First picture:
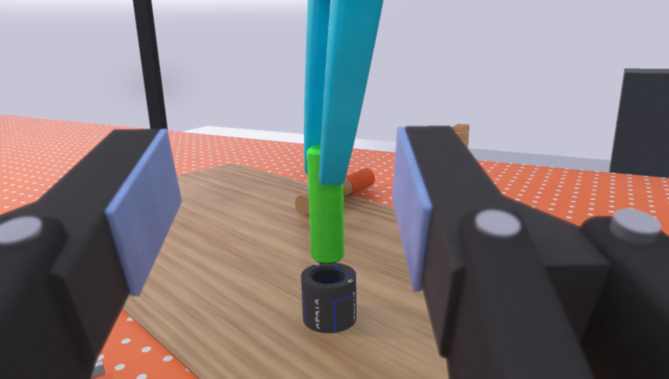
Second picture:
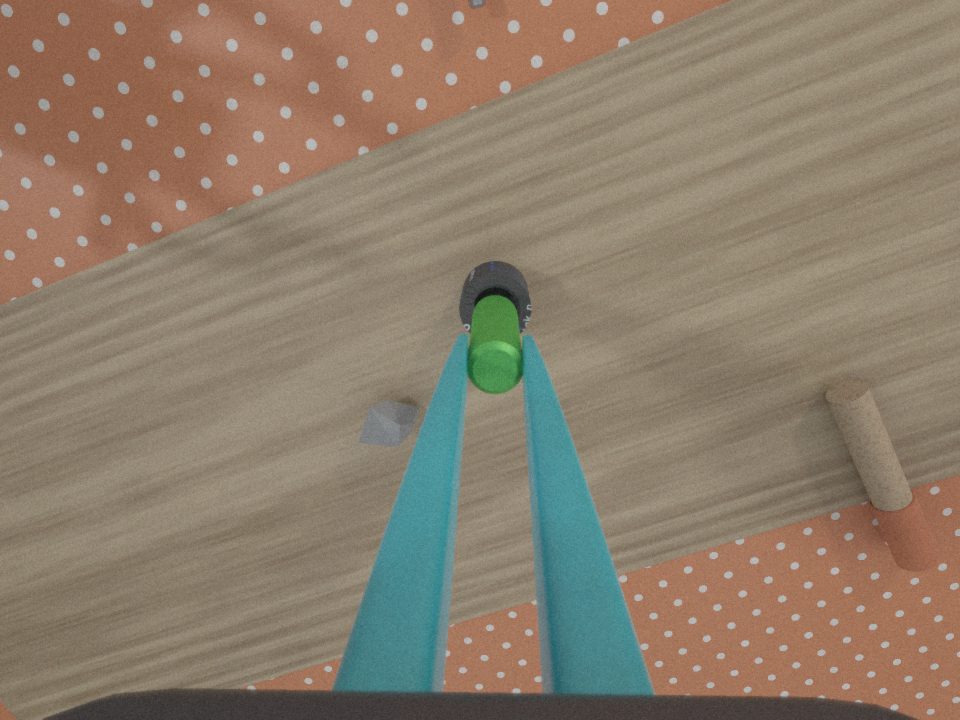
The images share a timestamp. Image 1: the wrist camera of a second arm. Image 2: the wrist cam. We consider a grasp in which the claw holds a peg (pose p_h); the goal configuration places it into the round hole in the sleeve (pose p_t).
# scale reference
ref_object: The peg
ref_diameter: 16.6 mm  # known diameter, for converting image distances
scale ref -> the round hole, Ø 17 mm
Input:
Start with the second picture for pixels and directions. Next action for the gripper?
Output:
It's lined up and straight, so slide it straight in.
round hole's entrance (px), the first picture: (328, 274)
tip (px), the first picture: (327, 258)
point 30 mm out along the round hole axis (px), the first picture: (326, 218)
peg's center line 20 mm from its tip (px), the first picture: (326, 220)
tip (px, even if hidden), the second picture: (495, 315)
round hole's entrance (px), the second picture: (495, 309)
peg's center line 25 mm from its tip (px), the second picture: (495, 336)
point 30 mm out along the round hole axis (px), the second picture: (495, 333)
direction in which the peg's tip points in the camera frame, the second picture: [0.01, -0.35, 0.94]
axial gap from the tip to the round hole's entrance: 8.9 mm
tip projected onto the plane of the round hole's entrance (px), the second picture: (495, 309)
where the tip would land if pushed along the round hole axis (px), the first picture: (328, 274)
